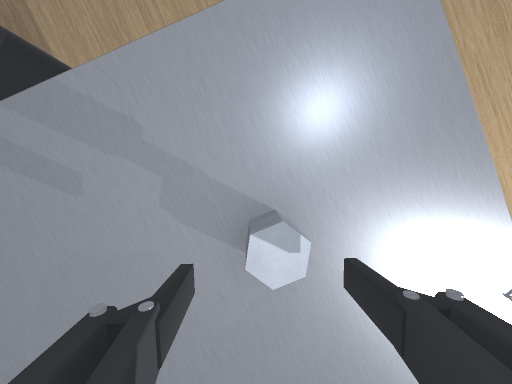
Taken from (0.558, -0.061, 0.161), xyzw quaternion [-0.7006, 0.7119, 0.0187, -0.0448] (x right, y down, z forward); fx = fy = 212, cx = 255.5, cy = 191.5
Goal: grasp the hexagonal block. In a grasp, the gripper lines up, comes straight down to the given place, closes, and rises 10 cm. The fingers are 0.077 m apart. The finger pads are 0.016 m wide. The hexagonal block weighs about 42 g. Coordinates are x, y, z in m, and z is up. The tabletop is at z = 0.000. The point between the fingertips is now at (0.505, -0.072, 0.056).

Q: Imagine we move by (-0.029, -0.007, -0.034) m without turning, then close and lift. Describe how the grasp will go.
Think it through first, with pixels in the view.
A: Open fingertips: (218, 294) and (330, 289)
Their height above the table: 0.022 m
Way in: clear.
Between the pads: nothing. They close 0.004 m to the side of it.
Answer: The fingers miss it, and close on air.

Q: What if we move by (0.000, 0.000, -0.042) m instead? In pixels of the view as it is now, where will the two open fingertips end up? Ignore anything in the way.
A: (209, 249) and (317, 245)

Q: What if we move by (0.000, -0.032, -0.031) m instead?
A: (255, 253) and (370, 249)

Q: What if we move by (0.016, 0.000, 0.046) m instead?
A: (151, 306) and (414, 294)

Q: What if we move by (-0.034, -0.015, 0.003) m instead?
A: (224, 343) and (372, 336)

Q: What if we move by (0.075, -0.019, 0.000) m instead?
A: (227, 127) and (384, 125)

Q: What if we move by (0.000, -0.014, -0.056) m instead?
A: (230, 242) and (329, 239)

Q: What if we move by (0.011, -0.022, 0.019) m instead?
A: (236, 272) and (414, 266)
